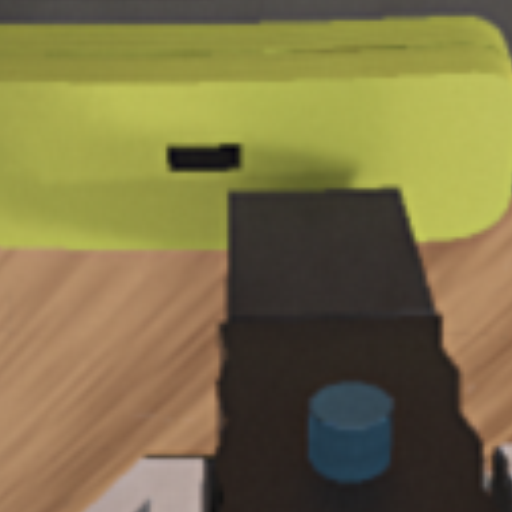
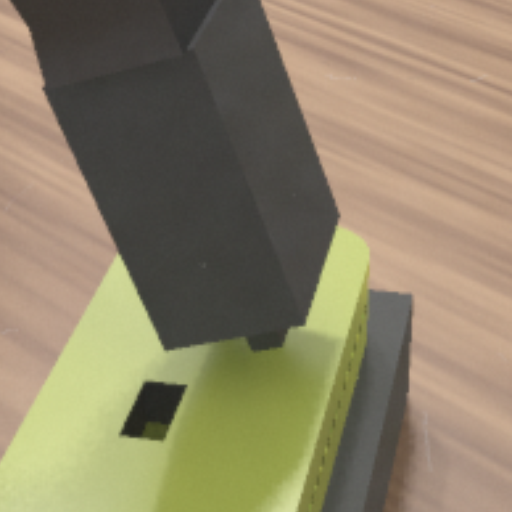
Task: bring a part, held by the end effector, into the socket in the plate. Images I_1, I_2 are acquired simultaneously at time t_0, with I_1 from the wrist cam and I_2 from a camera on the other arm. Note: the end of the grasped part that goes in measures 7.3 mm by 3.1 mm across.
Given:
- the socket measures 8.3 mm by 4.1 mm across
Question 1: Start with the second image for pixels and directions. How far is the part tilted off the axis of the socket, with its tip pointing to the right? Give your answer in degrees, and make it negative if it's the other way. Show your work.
Tip at (275, 328)
30 mm back along its center line: (156, 40)
If it were straight, that would be at (272, 28)
The difference has a component of 116.2 px to the left
At about 11.98 px/mm, that's 116.2 / 11.98 = 9.7 mm
Its back end leans asin(9.7 / 30) = 19° that way, so its tip points to the right
Final answer: 19

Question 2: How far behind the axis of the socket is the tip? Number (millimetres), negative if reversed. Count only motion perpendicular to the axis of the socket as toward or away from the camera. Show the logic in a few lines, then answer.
The second image: tip at (275, 328), socket at (153, 410)
The first image: tip at (311, 222), socket at (204, 158)
Let g be the gap along the axis, d the offset away from the second image's camera, and s the offset to the right in the second image
s ≈ 11.5 mm
In the second image it looks 6.8 mm out along the axis: 0.79 g + 0.61 d - 0.03 s = 6.8
In the first image it looks 12.0 mm across the axis (right is positive): 0.96 d + 0.29 s = 12.0
Solving: g = 2.1 mm, d = 9.0 mm
Final answer: 9.0

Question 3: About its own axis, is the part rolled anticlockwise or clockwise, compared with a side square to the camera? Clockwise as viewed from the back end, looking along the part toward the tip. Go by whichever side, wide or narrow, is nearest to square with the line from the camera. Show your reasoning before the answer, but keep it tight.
Across its tip, its midline runs from (260, 331) to (290, 325)
Square to the camera, that would run from (260, 334) to (290, 321)
So it's rolled about 24° clockwise
Final answer: clockwise

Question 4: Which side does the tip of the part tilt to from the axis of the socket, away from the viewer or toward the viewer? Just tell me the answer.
toward

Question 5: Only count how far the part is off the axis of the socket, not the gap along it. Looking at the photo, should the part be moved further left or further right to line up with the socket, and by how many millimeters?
Further left, 11.5 mm

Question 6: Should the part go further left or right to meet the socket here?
left
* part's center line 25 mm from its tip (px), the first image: (325, 336)
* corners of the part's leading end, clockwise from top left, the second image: (268, 309), (298, 303), (283, 348), (252, 353)
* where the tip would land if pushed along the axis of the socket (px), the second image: (275, 345)
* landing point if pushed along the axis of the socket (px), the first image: (310, 209)

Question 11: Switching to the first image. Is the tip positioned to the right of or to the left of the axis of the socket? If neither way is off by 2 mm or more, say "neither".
right

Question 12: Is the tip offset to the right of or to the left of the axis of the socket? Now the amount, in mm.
11.5 mm right
